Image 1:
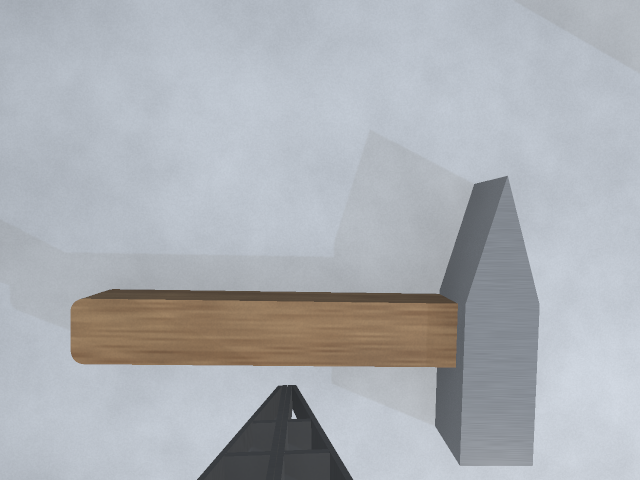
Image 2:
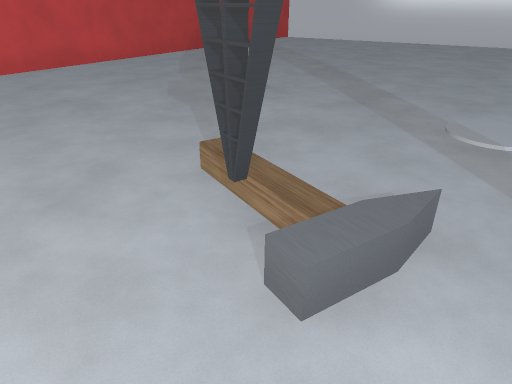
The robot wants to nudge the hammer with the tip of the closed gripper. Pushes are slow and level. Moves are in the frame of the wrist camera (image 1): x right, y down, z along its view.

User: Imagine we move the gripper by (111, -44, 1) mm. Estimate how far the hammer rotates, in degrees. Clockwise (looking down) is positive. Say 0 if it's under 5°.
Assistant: 33
